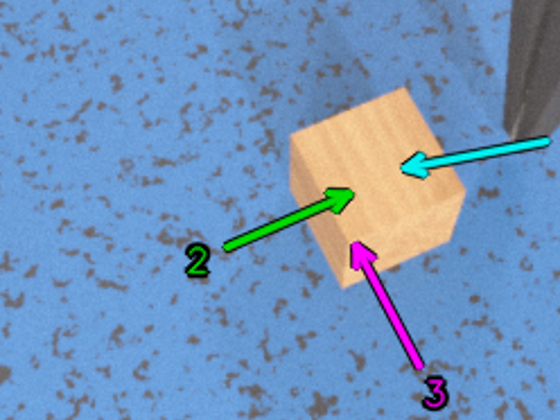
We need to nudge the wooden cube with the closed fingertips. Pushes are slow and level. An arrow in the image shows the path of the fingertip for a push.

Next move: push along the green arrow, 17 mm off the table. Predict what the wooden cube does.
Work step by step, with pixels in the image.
The push goes from (226, 247) to (348, 194).
In the image, it goes mostly right.
The center of mass is at (372, 189). Projected to the push's height, it's at (373, 184).
The push's line passes through the center of mass.
Pushing right, through the center of mass, slides it with almost no turn.
Answer: It slides along with almost no turn.
